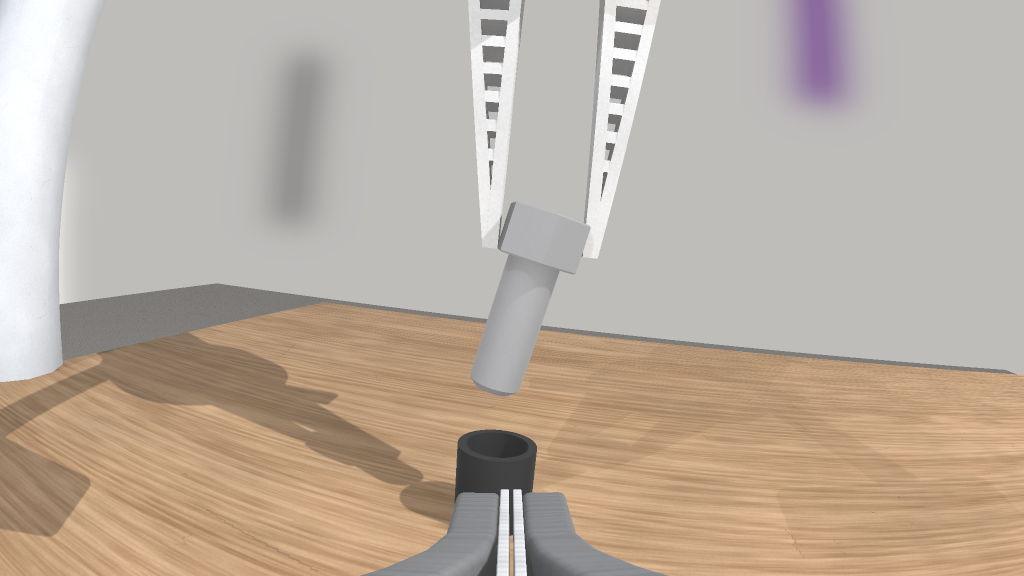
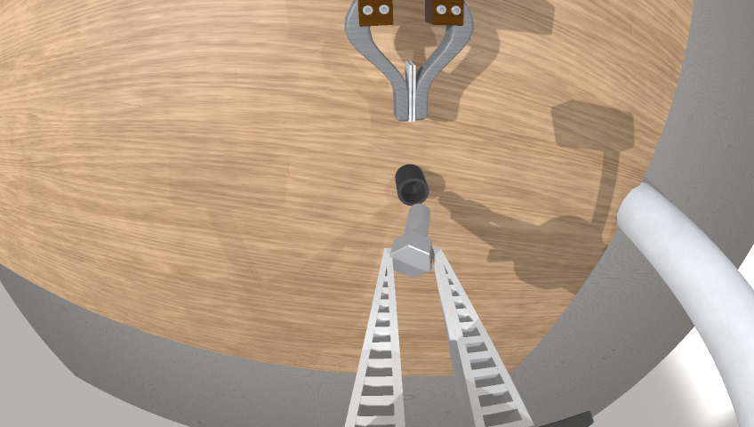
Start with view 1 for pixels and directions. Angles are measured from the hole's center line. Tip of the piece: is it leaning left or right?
Left.
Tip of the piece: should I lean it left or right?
Right.
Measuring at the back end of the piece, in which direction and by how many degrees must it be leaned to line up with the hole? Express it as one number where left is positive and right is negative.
+13.3°
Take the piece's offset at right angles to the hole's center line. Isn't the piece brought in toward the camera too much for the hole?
No
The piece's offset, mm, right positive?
-3 mm
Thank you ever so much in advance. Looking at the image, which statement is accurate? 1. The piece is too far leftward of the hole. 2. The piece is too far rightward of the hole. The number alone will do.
1
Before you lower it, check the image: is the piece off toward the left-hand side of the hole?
Yes
